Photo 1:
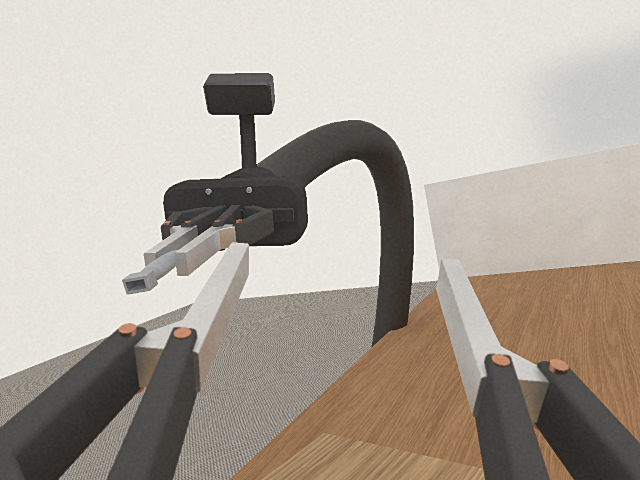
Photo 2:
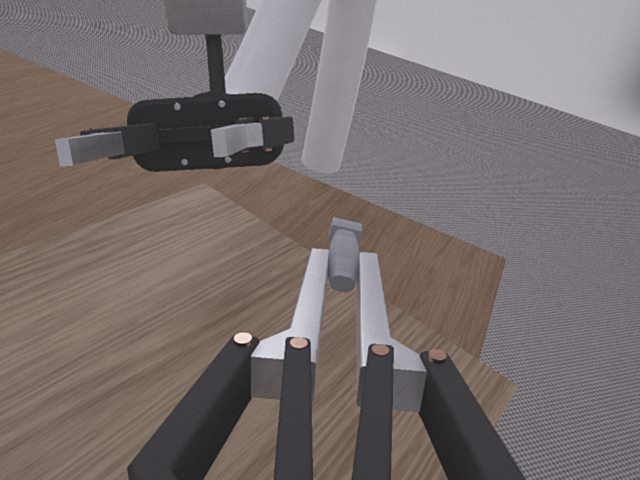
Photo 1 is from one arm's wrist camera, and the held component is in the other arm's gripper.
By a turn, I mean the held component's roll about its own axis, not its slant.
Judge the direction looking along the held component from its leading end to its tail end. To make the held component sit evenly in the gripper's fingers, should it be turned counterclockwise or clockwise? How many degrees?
Clockwise, 9 degrees

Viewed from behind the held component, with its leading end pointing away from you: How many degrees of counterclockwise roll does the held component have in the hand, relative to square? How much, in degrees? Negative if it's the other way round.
-9

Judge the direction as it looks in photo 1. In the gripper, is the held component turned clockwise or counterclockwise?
Counterclockwise

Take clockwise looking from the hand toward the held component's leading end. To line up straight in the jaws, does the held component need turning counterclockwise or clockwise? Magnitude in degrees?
Counterclockwise, 9 degrees
